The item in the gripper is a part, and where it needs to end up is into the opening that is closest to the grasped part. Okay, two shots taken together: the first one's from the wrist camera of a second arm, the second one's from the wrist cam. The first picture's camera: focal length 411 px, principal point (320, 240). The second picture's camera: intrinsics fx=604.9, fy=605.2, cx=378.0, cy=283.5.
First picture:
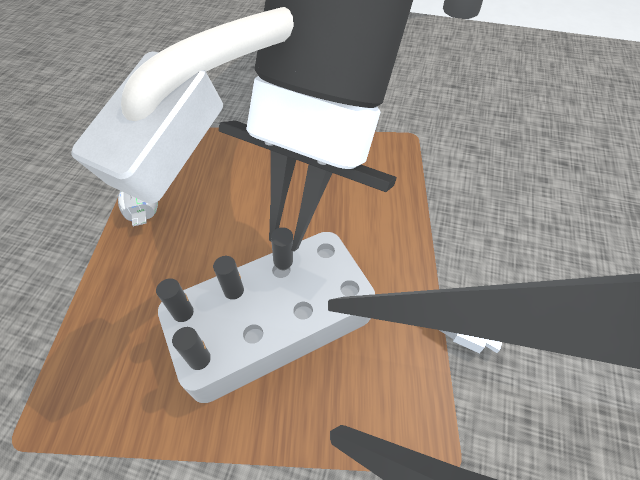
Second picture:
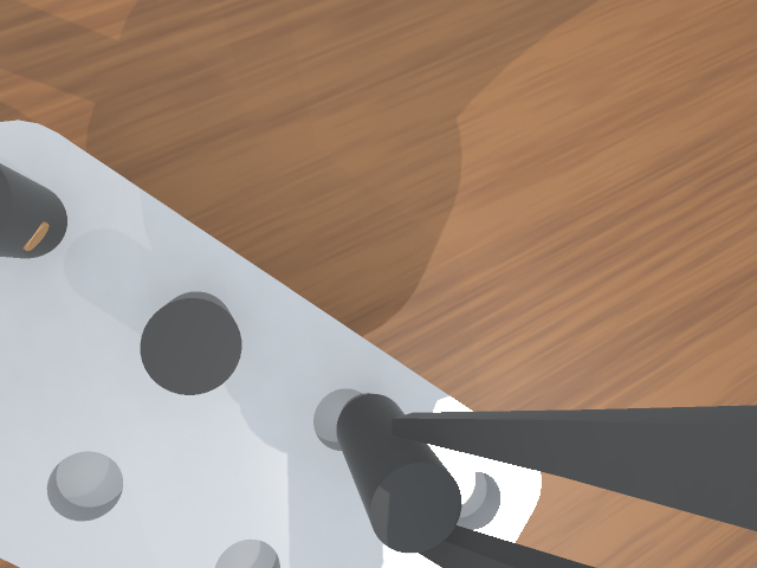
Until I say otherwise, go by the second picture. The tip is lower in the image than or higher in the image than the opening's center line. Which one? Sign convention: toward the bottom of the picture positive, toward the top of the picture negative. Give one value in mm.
-0.7

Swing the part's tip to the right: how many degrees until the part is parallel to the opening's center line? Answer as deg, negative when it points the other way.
-3

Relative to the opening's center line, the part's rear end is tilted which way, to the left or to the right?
left

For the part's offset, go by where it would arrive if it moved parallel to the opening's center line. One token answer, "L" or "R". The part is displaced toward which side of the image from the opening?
R

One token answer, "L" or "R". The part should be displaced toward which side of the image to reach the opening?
L

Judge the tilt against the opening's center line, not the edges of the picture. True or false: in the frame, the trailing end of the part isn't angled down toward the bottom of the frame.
False
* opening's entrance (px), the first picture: (281, 269)
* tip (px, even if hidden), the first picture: (283, 264)
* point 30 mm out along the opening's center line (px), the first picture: (277, 245)
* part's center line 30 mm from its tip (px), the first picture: (282, 244)
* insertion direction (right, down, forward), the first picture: [0.01, 0.58, 0.81]
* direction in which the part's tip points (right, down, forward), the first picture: [-0.06, 0.49, 0.87]
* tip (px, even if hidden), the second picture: (363, 415)
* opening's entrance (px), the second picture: (344, 419)
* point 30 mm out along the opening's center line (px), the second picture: (385, 463)
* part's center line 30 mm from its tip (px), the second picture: (399, 478)
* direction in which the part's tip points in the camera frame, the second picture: [-0.21, -0.13, 0.97]
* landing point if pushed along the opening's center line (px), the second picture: (363, 414)
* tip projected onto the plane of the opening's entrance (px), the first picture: (283, 265)

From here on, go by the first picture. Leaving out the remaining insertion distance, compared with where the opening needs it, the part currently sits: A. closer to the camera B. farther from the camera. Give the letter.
B

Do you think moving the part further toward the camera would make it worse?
No
